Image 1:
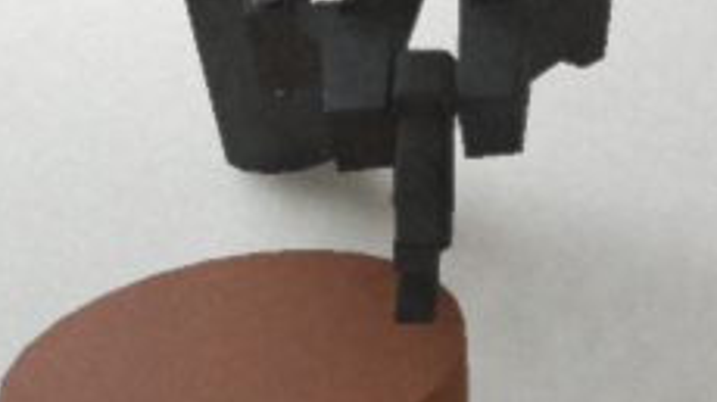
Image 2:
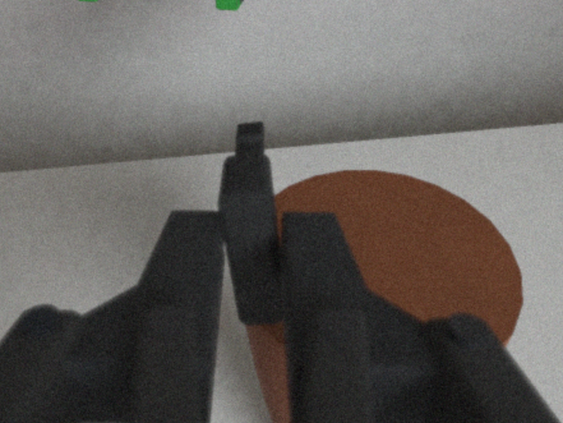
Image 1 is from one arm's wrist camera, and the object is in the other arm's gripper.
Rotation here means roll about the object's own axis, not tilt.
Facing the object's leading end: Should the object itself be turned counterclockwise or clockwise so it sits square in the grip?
counterclockwise
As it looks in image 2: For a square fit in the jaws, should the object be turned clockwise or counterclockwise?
clockwise
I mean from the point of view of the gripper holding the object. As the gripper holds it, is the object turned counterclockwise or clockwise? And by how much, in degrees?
counterclockwise, 7 degrees
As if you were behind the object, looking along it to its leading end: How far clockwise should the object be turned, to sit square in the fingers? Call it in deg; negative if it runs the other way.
7
